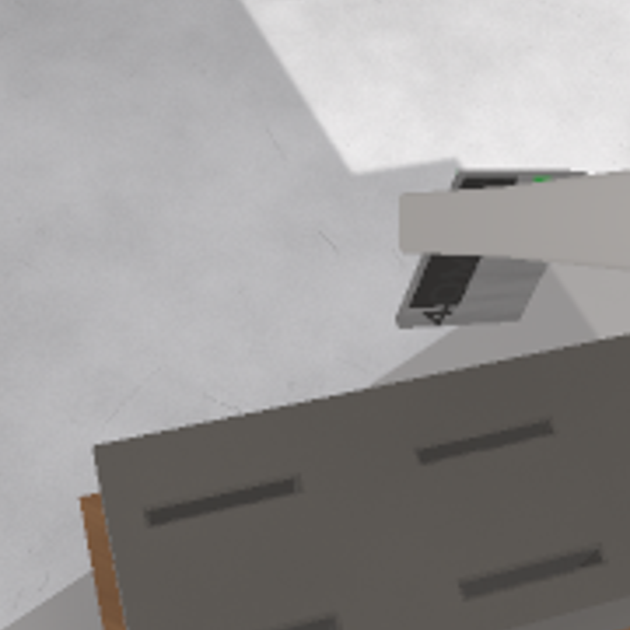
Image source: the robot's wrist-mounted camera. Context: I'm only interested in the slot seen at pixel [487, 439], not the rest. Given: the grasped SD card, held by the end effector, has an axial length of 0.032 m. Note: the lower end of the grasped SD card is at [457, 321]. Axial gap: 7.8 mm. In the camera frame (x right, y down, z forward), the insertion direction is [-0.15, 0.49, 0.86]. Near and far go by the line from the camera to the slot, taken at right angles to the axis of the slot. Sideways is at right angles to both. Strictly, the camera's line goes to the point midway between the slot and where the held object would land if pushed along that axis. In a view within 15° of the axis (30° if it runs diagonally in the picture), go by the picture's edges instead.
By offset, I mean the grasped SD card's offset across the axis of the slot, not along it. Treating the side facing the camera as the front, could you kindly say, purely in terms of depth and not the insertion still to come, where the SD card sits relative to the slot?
Behind it

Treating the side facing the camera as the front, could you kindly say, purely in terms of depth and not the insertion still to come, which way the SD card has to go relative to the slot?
Toward the front

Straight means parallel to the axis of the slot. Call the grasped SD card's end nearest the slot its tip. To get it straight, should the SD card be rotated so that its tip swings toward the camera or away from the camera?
Away from the camera

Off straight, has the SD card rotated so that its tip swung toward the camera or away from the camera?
Toward the camera

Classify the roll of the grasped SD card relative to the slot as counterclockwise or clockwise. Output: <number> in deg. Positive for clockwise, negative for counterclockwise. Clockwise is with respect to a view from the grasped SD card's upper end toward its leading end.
-1.6
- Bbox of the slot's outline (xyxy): [417, 418, 554, 461]
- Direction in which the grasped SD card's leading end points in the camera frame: [-0.30, 0.72, 0.62]
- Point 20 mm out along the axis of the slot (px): [515, 389]
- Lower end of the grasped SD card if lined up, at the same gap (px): [497, 421]
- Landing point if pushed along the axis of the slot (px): [448, 342]
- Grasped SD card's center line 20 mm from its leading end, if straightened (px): [483, 260]
